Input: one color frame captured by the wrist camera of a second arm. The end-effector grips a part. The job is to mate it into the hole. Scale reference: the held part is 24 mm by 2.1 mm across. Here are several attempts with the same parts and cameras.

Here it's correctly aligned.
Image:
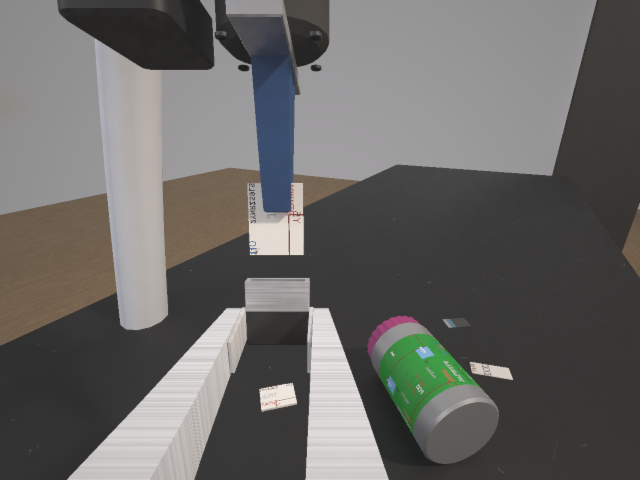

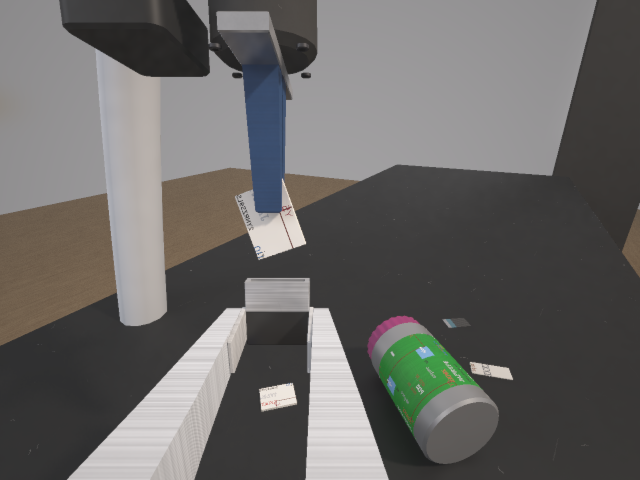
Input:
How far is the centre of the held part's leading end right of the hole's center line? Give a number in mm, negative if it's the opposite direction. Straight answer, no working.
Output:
2.5
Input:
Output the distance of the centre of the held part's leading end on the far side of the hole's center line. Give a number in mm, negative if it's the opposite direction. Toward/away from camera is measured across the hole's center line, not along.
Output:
6.3
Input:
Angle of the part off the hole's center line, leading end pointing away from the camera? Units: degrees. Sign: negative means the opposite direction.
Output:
-7
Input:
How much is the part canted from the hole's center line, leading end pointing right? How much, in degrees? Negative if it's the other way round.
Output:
19
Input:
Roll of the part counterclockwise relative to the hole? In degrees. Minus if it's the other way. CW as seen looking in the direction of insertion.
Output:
-8
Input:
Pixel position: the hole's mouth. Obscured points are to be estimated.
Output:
(277, 280)
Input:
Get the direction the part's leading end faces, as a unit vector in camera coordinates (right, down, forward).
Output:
[0.34, 0.94, 0.10]

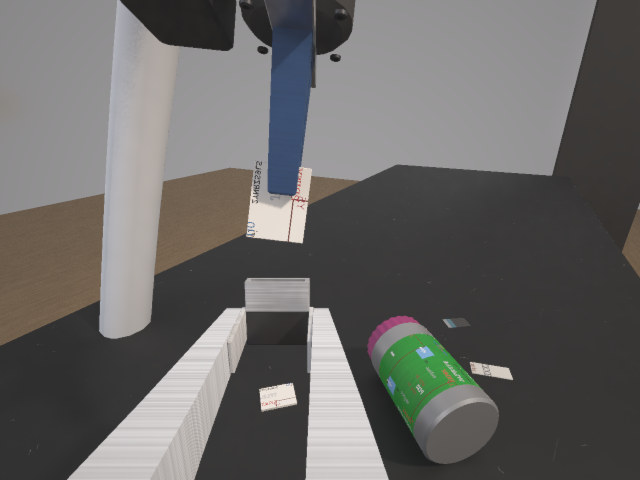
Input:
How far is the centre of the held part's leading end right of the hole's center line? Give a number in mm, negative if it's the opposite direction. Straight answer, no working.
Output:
-0.8
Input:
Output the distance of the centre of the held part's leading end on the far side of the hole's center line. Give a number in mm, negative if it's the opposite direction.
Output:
-5.8
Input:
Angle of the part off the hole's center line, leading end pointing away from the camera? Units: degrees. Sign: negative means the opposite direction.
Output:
-2
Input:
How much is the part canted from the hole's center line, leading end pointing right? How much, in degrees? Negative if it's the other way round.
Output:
-8
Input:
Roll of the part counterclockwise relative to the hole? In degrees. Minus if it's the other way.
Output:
7
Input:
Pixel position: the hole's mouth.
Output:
(277, 280)
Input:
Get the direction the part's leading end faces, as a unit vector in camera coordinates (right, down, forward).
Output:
[-0.13, 0.98, 0.12]

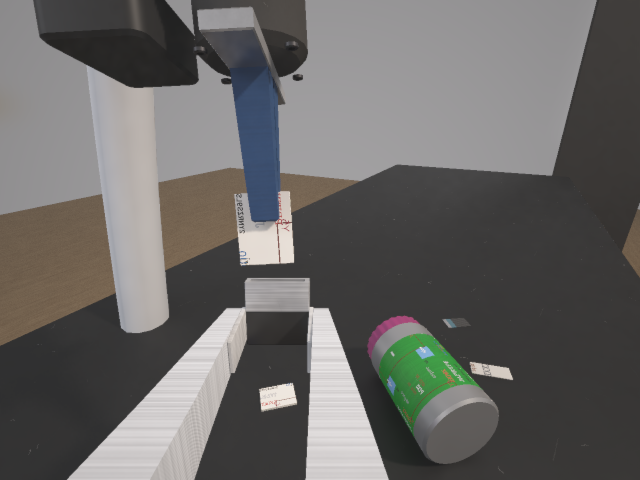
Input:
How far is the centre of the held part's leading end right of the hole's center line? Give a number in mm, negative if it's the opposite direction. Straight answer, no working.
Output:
-4.3
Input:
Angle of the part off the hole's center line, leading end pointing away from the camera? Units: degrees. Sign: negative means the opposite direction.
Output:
-2
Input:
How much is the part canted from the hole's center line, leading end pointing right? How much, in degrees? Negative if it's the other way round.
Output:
3
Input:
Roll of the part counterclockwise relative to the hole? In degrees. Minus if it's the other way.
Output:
0
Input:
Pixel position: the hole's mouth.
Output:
(277, 280)
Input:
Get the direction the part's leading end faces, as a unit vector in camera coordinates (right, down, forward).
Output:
[0.05, 0.99, 0.16]

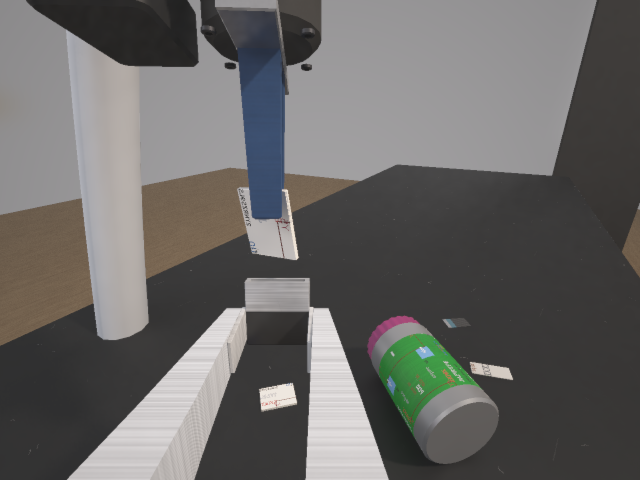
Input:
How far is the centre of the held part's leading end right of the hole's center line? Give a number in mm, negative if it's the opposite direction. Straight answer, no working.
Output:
-1.1
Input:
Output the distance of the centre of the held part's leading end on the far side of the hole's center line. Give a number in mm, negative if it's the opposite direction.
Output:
1.5
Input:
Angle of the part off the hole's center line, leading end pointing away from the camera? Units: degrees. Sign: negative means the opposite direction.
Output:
16
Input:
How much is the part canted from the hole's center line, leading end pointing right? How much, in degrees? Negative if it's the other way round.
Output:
8
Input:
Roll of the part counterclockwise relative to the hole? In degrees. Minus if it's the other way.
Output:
-26
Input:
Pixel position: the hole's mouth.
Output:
(277, 280)
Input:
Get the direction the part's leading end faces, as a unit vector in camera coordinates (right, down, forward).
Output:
[0.11, 0.88, 0.45]

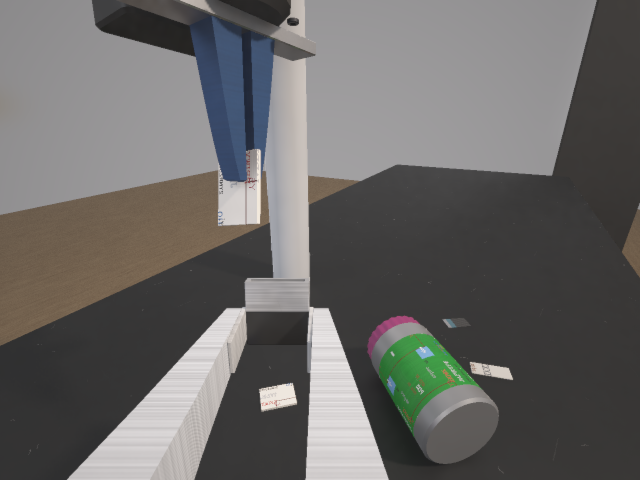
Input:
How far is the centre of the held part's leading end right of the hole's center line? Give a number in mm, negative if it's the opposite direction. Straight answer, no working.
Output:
-16.6
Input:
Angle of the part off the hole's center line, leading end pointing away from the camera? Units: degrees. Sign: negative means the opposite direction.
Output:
-12
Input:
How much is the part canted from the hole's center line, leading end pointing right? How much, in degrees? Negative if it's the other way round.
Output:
-2
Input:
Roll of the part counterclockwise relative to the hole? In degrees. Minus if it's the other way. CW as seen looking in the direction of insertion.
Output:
-32
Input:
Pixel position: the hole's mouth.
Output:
(277, 280)
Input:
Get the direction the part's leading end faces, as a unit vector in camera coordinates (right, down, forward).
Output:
[0.00, 1.00, -0.02]

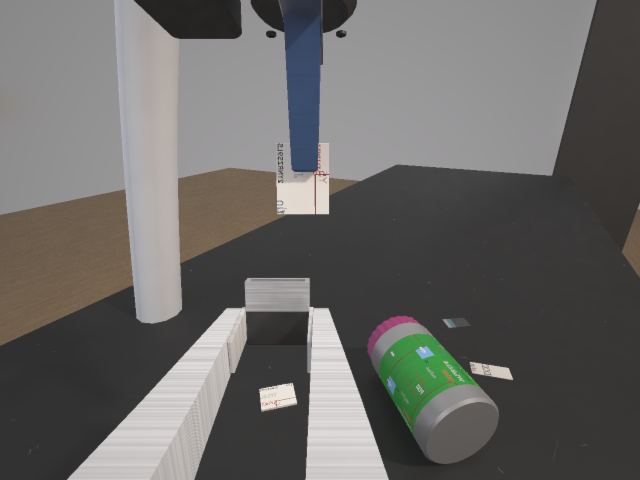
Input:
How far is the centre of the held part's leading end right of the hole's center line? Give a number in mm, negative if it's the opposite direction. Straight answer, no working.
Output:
12.4
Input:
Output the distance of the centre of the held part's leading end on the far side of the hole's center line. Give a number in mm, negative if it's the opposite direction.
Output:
7.3
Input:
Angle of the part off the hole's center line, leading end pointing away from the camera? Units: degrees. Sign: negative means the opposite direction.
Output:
0
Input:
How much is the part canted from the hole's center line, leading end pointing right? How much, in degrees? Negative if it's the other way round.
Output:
0
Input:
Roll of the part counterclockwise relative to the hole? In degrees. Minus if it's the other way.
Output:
-1
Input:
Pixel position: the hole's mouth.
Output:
(277, 280)
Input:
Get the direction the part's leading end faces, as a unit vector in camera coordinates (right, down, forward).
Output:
[0.00, 0.98, 0.18]

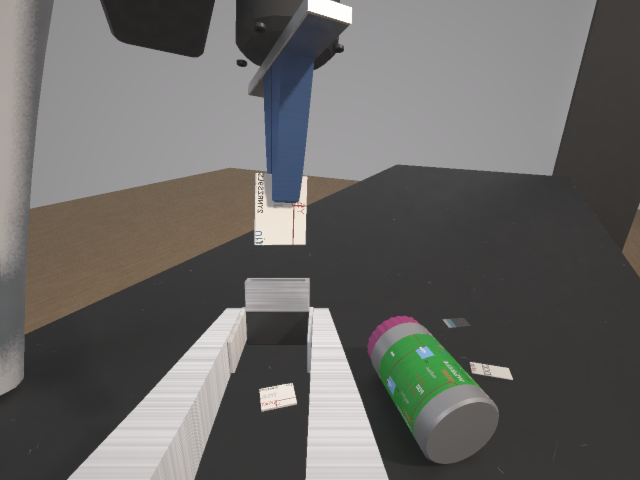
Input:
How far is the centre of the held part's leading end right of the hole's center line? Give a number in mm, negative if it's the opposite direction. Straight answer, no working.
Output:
1.7
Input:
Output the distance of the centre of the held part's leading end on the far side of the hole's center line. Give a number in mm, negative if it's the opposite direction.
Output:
4.3
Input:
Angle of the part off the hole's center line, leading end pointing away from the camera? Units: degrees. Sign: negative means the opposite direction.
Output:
-5
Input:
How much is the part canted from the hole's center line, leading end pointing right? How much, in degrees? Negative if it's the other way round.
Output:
-3
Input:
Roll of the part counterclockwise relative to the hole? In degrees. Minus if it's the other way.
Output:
24
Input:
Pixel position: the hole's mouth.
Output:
(277, 280)
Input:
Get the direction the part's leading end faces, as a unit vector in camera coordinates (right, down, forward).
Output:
[-0.03, 1.00, 0.09]
